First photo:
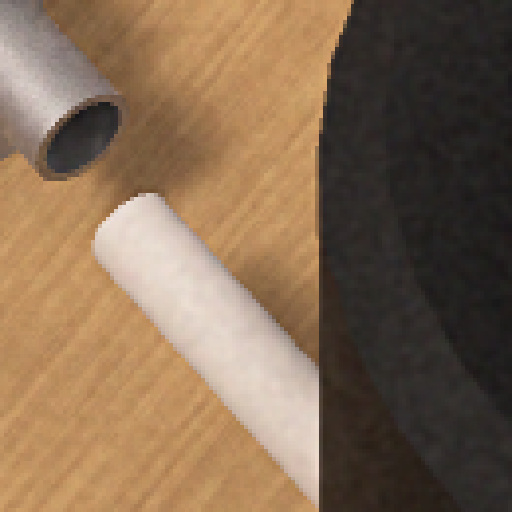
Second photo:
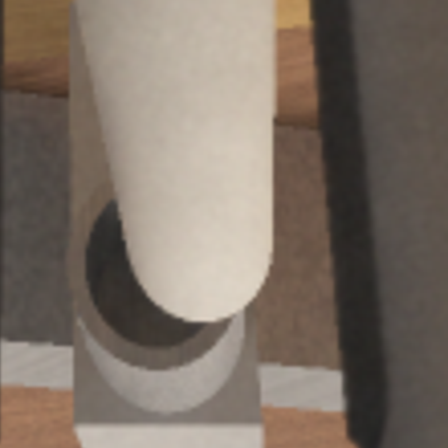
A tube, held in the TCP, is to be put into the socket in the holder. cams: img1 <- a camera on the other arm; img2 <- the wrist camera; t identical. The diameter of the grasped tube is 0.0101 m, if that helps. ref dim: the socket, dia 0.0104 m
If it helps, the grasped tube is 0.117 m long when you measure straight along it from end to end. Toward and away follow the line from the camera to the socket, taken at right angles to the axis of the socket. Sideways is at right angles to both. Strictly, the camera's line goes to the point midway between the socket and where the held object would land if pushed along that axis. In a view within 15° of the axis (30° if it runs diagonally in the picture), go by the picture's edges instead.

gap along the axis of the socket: 13.5 mm
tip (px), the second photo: (199, 234)
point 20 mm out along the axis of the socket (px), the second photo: (143, 198)
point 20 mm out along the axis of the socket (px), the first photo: (189, 254)
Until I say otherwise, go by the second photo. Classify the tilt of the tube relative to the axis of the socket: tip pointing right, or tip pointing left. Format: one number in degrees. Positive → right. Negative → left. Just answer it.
0
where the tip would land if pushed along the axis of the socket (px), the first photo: (57, 149)
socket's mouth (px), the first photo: (83, 138)
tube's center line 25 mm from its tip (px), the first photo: (266, 381)
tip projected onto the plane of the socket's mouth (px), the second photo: (203, 277)
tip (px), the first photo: (128, 227)
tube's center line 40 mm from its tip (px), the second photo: (182, 63)
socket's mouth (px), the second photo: (155, 264)
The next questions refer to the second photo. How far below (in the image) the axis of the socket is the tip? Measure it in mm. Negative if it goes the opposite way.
+0.9
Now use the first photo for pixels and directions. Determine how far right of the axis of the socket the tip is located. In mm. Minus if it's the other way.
-3.0
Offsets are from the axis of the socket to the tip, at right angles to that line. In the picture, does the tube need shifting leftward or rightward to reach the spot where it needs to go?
It needs shifting rightward.
